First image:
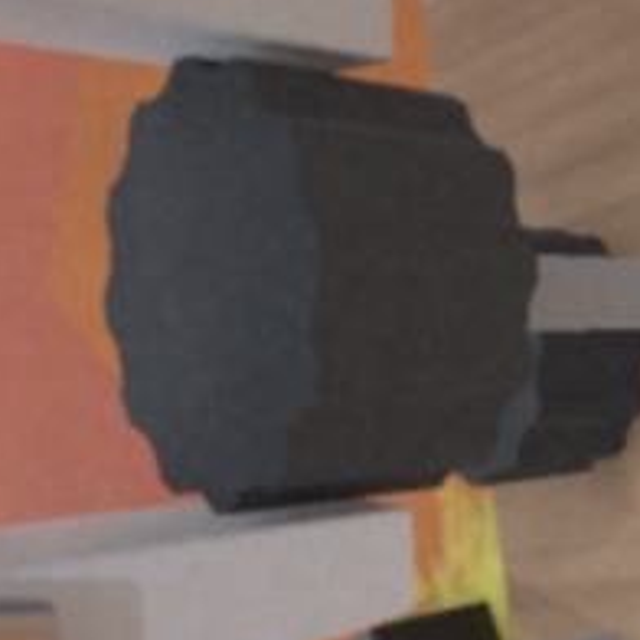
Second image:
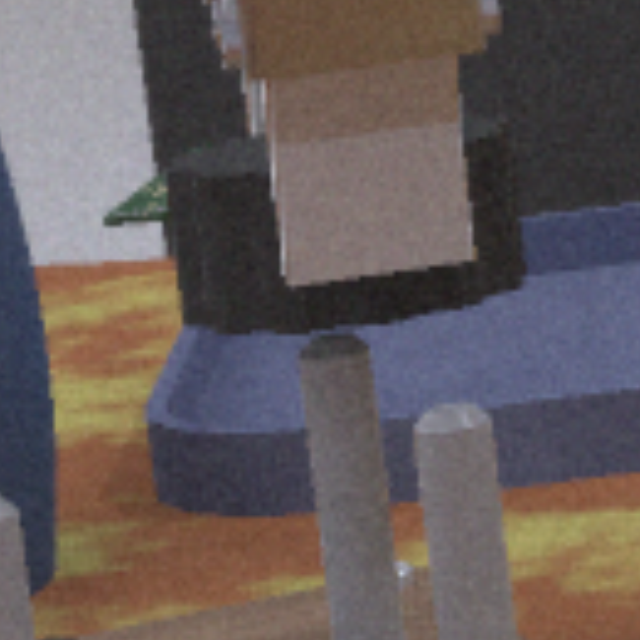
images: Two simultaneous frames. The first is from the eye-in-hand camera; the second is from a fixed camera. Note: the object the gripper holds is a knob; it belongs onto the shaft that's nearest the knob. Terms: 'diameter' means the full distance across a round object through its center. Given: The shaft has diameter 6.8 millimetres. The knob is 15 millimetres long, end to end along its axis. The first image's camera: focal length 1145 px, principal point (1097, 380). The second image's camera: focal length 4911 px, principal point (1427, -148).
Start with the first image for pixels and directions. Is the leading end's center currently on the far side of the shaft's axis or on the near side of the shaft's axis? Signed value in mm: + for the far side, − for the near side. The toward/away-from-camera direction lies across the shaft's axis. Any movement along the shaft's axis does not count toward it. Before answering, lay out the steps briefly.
The first image: leading end at (416, 290), shaft at (438, 292)
The second image: leading end at (356, 298), shaft at (331, 337)
Let g be the gap along the axis, d the offset away from the first image's camera, and s the offset downward in the first image
s ≈ -0.1 mm
In the first image it looks 1.6 mm out along the axis: 0.87 g + 0.49 d = 1.6
In the second image it looks 2.7 mm across the axis (right is positive): -1.0 d + 0.04 s = 2.7
Solving: g = 3.4 mm, d = -2.7 mm
So: -2.7

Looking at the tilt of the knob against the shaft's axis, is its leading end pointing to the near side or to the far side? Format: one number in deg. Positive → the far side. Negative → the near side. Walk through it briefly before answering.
If it were straight, the knob would be seen about 61° from end-on
It's seen about 61° from end-on
Its rear end leans 61 - 61 = 0°
So: 0
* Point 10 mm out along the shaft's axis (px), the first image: (311, 291)
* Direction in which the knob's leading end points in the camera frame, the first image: [0.50, -0.04, 0.86]
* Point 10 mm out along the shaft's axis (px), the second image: (319, 234)
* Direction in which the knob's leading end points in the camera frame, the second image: [0.09, 0.99, 0.10]
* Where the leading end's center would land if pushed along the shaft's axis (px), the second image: (360, 332)
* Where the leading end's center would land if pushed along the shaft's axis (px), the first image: (456, 291)

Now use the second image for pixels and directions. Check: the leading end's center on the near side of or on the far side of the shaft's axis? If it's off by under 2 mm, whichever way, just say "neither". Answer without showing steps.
neither
